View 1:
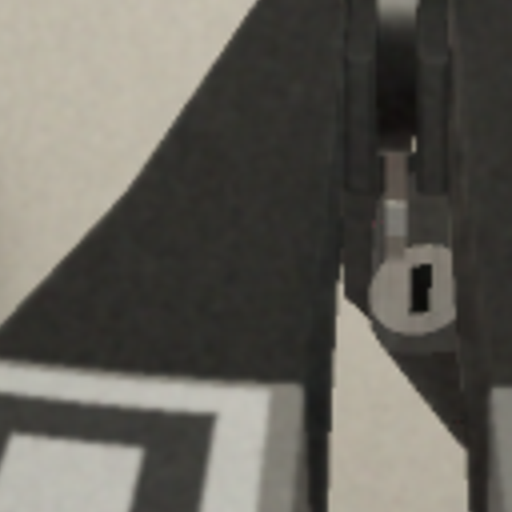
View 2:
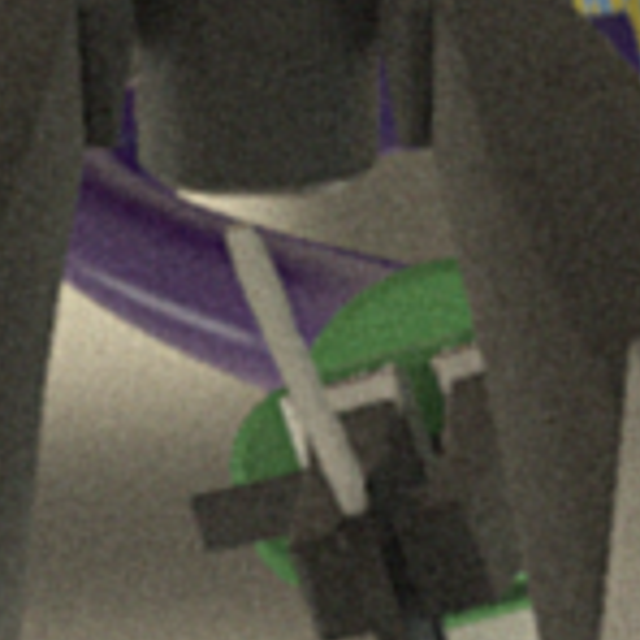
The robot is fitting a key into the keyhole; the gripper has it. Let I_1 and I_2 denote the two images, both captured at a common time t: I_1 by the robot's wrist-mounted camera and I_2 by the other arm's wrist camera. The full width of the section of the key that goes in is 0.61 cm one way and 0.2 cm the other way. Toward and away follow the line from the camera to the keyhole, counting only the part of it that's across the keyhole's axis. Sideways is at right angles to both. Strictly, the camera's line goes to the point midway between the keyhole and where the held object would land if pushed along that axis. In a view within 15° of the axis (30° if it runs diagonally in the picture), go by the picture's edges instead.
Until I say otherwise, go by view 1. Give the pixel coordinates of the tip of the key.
(396, 255)

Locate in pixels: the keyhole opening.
(420, 289)

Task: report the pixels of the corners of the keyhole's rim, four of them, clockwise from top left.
(411, 266), (432, 263), (430, 312), (408, 314)

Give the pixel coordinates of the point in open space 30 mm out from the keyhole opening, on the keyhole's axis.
(329, 147)

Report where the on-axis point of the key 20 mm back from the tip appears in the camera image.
(396, 157)

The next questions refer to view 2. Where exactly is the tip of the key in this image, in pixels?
(237, 226)

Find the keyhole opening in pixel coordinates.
(225, 123)

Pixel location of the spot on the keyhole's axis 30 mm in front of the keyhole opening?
(236, 413)

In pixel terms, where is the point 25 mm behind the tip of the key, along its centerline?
(330, 440)

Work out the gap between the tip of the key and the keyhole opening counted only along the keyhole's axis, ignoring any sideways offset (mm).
11

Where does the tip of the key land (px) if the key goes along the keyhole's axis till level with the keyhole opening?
(234, 117)

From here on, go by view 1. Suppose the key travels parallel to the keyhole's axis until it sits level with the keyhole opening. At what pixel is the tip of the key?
(426, 301)

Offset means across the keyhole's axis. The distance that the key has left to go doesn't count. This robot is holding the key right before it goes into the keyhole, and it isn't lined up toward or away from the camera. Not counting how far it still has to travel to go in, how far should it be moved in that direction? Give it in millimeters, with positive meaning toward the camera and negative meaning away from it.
-2 mm

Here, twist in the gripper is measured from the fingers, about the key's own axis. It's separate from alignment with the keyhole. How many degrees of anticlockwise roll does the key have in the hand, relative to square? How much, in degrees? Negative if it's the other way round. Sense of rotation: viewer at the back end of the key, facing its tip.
0

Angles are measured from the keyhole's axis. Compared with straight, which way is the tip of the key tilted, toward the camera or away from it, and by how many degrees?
Away from the camera, 10°

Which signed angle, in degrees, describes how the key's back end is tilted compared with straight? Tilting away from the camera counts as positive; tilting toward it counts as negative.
-10°
